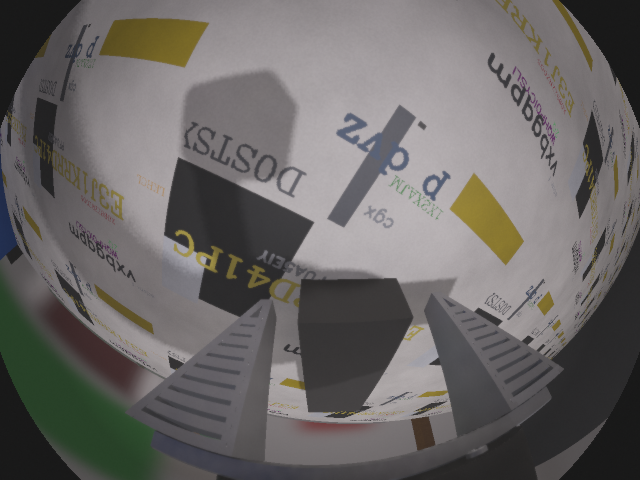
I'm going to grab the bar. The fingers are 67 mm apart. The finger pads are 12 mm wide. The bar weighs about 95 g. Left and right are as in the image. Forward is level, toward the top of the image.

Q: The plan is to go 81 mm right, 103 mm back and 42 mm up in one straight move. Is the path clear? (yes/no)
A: no
